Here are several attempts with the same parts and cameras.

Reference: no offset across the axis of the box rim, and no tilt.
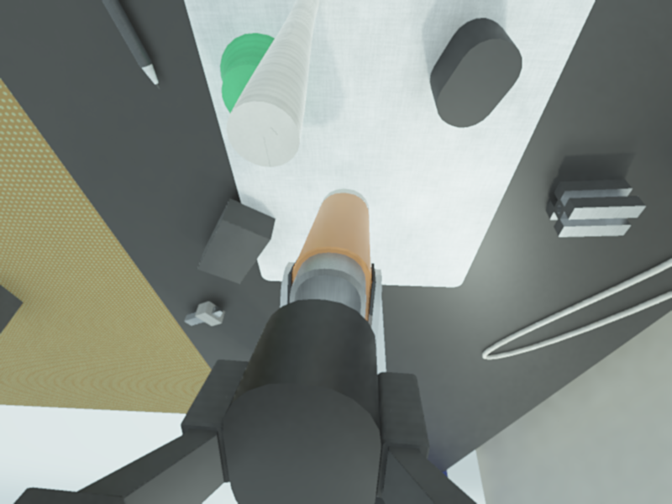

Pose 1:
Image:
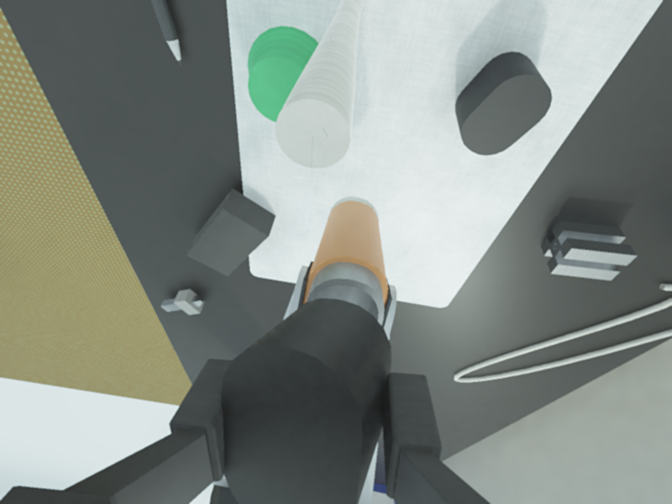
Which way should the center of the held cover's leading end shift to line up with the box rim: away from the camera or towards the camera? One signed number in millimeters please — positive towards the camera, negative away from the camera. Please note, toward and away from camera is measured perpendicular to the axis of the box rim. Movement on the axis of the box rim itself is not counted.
+0.8
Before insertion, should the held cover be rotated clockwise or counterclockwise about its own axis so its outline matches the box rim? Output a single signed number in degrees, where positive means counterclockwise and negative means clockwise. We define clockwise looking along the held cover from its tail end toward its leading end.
-9
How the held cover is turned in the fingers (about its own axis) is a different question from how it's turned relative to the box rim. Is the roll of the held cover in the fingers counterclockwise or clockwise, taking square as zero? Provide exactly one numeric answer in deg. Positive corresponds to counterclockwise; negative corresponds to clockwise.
-1
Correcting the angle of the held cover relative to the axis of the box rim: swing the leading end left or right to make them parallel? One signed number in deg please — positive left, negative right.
+16
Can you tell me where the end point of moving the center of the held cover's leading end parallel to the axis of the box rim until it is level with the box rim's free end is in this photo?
(338, 333)
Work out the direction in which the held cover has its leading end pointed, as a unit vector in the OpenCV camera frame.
[0.33, -0.19, 0.92]

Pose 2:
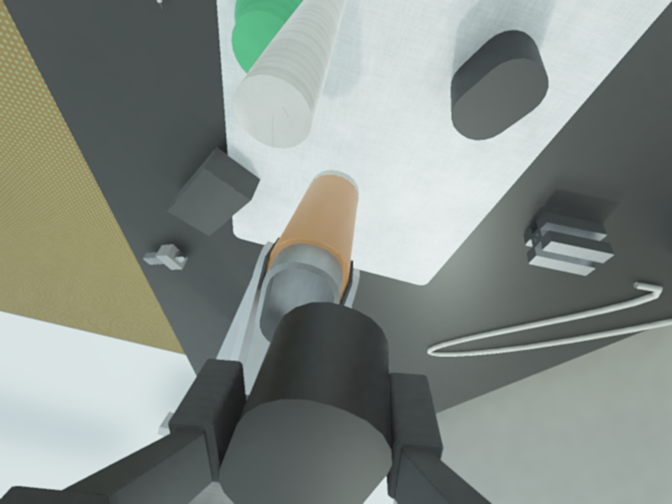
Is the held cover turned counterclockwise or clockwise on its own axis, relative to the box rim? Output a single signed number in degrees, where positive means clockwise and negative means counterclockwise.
+6
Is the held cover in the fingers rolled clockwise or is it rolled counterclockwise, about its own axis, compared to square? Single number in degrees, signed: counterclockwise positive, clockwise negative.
-20
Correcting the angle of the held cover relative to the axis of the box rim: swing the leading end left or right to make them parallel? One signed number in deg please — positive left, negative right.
+1
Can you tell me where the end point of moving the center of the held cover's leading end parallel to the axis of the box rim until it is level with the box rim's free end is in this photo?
(329, 318)
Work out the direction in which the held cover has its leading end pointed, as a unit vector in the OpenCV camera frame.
[0.11, -0.46, 0.88]

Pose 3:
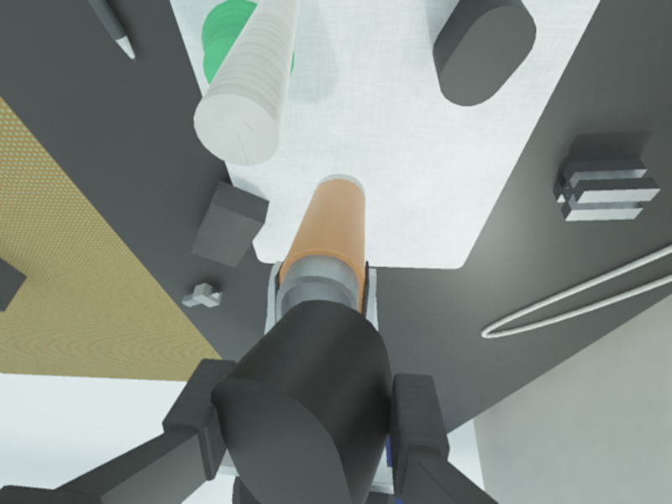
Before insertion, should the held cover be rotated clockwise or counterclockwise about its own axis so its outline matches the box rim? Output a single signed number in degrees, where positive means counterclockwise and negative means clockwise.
-14
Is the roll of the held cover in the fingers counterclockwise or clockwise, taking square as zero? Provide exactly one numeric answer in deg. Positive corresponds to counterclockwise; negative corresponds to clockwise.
+14
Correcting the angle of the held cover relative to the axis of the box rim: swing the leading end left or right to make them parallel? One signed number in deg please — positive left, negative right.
+20
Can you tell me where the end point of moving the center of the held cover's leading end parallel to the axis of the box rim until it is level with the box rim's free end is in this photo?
(342, 330)
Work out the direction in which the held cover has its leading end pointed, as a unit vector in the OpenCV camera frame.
[0.42, -0.40, 0.81]

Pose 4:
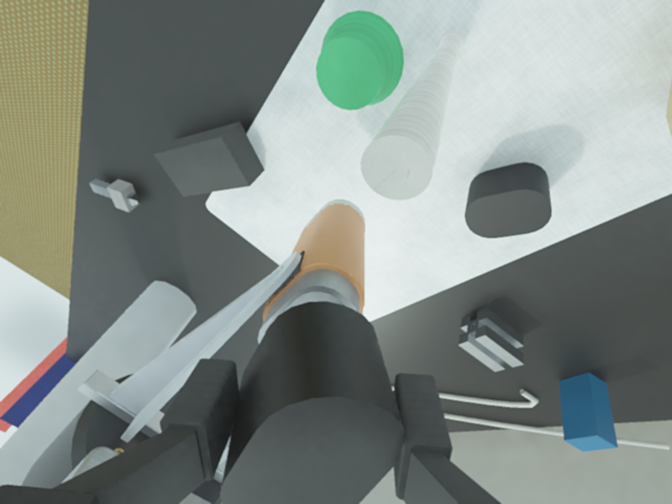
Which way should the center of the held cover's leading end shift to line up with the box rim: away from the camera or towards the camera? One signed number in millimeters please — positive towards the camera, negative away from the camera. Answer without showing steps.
-6.6
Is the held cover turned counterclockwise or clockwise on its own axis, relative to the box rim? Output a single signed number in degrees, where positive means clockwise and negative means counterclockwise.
-14
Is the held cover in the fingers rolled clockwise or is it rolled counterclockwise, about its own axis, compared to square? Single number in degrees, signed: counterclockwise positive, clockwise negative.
-27
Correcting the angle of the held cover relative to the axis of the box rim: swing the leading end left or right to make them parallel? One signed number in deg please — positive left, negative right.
-11
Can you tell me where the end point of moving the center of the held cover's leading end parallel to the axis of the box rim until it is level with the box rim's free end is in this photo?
(318, 319)
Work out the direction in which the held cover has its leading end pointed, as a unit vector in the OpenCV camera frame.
[-0.09, -0.46, 0.88]
